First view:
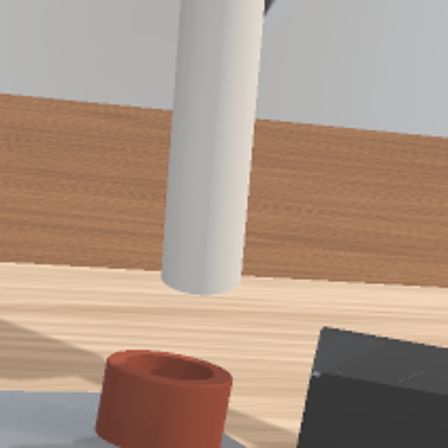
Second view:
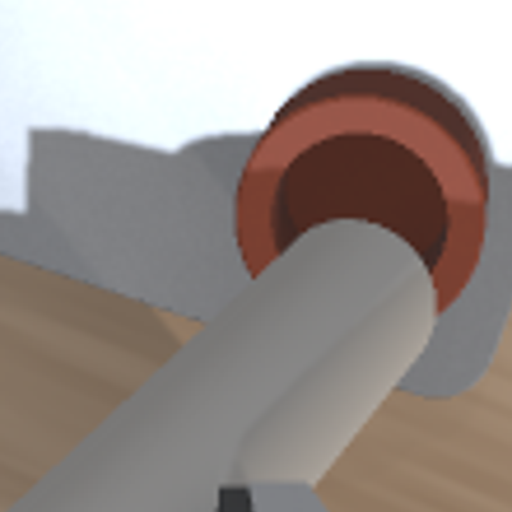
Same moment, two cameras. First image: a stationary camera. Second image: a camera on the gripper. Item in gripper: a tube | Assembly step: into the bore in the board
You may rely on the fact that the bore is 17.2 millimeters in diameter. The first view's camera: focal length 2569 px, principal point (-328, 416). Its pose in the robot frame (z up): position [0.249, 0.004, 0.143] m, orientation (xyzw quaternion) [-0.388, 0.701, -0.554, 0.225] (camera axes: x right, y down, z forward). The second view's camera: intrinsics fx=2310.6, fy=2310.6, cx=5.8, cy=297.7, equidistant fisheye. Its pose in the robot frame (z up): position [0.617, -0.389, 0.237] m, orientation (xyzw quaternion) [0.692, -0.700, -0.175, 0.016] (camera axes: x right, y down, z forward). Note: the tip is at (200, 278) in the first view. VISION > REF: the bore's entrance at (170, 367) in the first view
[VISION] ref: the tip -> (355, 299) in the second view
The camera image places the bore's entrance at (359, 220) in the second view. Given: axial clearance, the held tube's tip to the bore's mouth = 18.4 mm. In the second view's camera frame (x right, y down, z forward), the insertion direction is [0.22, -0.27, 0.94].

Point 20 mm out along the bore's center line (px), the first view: (187, 267)
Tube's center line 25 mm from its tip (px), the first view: (210, 156)
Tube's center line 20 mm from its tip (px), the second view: (280, 380)
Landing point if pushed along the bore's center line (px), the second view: (369, 248)
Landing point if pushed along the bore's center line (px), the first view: (184, 370)

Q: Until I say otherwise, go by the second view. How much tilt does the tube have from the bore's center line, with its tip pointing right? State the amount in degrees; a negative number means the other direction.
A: 13

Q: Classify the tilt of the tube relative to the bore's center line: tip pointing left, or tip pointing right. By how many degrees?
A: 13° right

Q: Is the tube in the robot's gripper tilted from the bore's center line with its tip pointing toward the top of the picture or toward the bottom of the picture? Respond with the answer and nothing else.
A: Up

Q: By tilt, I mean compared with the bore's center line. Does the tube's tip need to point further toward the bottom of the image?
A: Yes

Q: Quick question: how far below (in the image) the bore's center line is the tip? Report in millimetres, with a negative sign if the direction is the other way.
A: 3

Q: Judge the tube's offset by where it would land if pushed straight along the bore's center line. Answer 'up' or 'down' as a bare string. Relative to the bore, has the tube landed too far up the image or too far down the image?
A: down
